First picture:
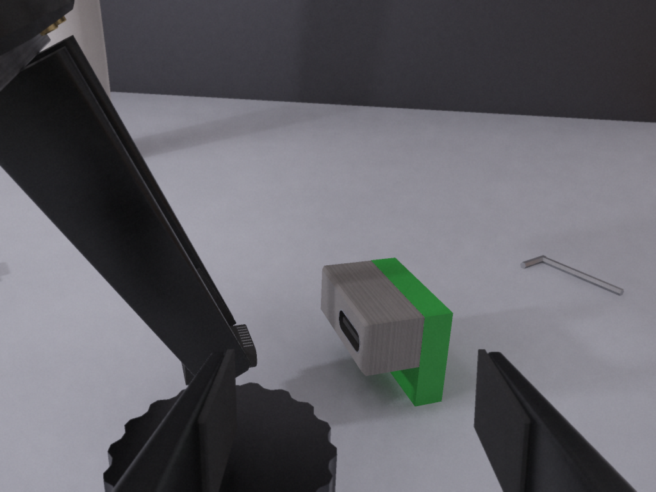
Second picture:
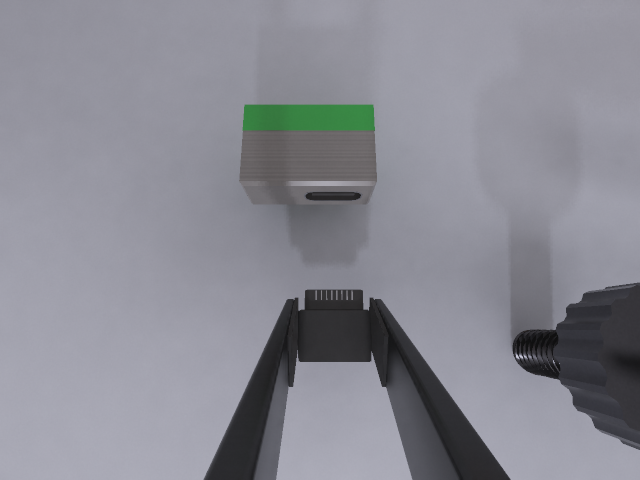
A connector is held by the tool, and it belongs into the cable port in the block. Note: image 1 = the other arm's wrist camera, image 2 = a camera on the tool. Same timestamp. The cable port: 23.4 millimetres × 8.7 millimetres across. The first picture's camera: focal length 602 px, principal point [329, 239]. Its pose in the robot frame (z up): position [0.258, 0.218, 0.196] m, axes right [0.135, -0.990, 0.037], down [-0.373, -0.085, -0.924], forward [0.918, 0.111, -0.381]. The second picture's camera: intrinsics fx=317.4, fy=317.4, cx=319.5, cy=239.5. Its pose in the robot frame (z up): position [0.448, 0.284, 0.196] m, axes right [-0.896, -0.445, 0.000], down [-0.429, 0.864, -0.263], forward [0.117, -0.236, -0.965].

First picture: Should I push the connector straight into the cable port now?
Yes. It's lined up and straight, so slide it straight in.
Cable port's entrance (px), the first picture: [348, 330]
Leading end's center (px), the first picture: [250, 344]
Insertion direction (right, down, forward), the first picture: [0.95, -0.09, 0.31]
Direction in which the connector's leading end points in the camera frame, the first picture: [0.95, -0.09, 0.31]
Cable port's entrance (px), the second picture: [333, 196]
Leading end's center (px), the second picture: [333, 290]
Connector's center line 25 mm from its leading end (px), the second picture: [334, 358]
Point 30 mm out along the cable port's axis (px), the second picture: [333, 265]
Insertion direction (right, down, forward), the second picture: [0.00, -0.96, 0.26]
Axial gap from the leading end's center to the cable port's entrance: 39.8 mm
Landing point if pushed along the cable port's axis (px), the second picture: [332, 196]
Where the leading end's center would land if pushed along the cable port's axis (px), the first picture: [348, 330]
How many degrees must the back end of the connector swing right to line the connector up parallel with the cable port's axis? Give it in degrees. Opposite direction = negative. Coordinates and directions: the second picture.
0.0
